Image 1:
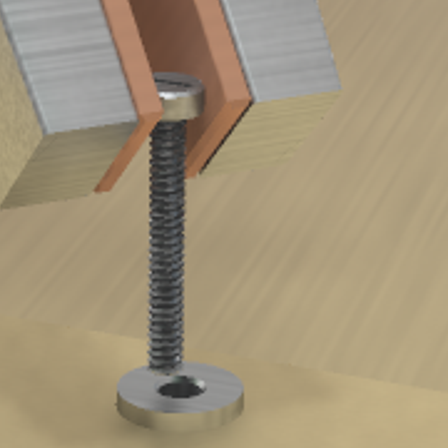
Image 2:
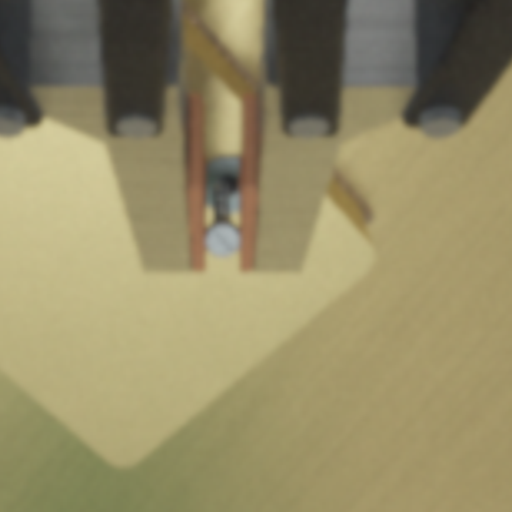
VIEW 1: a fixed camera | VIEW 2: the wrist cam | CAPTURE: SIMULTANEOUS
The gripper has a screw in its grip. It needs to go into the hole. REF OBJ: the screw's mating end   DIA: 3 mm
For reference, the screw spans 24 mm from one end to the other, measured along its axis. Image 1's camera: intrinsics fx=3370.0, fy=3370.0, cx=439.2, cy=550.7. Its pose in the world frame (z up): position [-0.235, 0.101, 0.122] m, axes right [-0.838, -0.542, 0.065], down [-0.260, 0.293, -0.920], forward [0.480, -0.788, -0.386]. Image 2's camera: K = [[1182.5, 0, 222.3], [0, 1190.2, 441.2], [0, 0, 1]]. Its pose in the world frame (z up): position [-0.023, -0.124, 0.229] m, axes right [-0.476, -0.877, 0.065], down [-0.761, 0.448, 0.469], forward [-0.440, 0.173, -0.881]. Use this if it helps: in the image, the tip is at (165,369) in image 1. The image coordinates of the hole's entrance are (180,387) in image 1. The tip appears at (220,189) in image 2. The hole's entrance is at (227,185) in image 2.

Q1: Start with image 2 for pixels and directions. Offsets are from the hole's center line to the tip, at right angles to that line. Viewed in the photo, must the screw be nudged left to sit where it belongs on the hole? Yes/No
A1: No
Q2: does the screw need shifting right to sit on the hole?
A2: yes
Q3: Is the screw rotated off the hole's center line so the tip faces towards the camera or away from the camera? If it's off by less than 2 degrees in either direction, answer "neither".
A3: neither
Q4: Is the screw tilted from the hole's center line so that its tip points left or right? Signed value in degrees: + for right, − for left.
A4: -1
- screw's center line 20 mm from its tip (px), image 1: (167,136)
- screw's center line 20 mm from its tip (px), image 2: (222,231)
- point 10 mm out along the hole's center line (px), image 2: (228,205)
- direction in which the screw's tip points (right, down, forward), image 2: [-0.02, -0.51, 0.86]
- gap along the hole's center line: 2 mm
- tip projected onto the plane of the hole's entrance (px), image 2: (220,186)
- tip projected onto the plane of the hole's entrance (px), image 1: (165,390)
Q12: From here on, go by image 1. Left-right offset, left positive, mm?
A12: 1 mm
